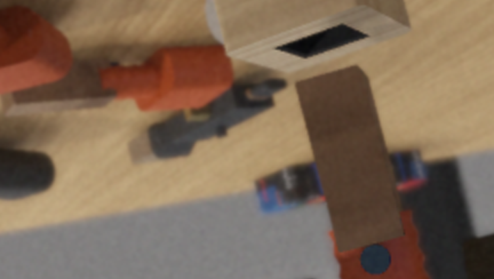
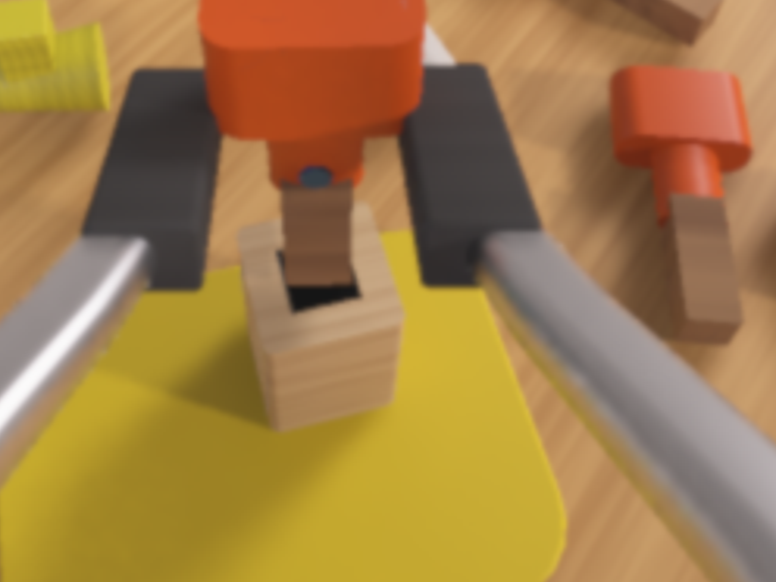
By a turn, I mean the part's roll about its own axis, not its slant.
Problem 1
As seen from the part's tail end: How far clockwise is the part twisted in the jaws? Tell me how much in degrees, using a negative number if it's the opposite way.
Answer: 0
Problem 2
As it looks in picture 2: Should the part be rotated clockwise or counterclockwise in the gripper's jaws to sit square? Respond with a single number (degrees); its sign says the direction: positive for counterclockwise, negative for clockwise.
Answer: 0
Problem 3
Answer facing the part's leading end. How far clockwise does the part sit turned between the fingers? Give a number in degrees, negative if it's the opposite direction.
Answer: 0
